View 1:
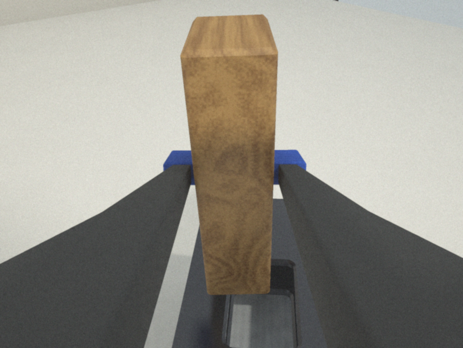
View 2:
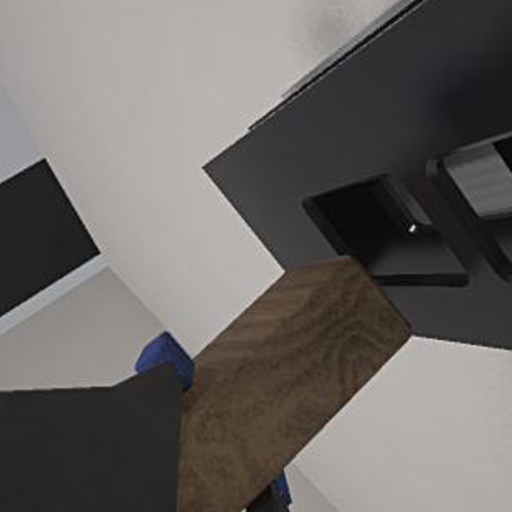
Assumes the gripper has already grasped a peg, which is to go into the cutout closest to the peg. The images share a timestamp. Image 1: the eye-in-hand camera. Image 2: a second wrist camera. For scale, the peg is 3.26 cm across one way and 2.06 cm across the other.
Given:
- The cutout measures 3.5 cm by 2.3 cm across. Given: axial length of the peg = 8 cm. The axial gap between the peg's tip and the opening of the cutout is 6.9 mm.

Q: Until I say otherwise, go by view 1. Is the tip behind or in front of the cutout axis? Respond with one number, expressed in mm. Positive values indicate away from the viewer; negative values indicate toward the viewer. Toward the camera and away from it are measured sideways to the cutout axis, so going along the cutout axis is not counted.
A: +12.1
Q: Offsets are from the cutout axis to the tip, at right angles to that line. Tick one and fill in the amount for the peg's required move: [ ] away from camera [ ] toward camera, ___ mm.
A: Toward camera, 12.1 mm
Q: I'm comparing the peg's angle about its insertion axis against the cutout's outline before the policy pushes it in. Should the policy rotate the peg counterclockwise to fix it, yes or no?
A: No.
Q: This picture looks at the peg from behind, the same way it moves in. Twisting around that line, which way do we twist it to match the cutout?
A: Clockwise.
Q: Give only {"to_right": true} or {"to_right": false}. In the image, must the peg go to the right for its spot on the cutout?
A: {"to_right": true}
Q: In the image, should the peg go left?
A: No
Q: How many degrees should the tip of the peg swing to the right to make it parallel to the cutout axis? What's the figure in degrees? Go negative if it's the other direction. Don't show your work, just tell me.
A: 0
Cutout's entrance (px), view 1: (262, 299)
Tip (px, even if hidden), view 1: (238, 258)
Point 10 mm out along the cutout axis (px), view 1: (262, 279)
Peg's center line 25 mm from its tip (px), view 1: (236, 205)
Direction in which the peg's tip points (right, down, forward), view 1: [0.04, 0.82, 0.57]
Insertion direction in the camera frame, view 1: [0.04, 0.82, 0.57]
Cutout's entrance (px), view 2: (374, 238)
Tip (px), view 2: (347, 295)
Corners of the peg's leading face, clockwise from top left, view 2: (295, 268), (354, 255), (412, 327), (342, 325)
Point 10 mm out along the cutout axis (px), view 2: (339, 271)
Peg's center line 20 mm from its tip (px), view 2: (282, 358)
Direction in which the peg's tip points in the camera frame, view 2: [0.72, -0.66, 0.19]
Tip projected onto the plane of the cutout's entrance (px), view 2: (369, 274)
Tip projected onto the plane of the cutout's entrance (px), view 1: (238, 271)
